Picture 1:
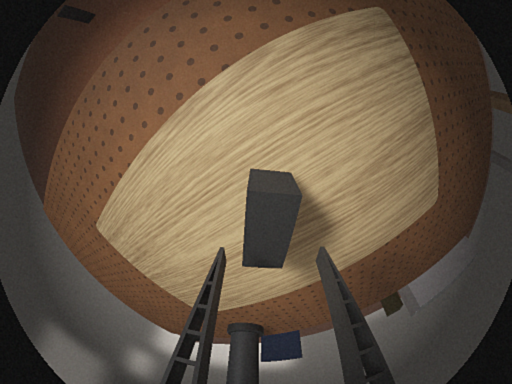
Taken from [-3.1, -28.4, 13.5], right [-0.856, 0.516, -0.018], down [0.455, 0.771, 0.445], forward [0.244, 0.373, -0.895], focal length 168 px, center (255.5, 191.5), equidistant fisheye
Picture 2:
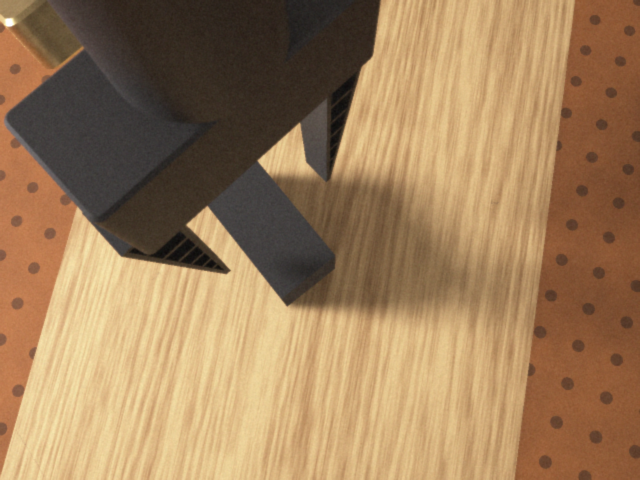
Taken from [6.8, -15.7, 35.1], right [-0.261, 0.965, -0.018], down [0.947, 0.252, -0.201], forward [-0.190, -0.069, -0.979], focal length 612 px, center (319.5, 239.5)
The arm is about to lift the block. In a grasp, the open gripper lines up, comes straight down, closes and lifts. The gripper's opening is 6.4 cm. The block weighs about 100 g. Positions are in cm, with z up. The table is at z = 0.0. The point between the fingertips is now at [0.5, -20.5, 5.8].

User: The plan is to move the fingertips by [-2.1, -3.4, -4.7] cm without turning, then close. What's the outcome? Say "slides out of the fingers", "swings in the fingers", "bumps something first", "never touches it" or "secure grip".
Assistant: secure grip

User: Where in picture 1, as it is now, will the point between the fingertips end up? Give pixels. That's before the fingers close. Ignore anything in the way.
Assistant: [271, 174]

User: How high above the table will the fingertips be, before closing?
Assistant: 1.1 cm
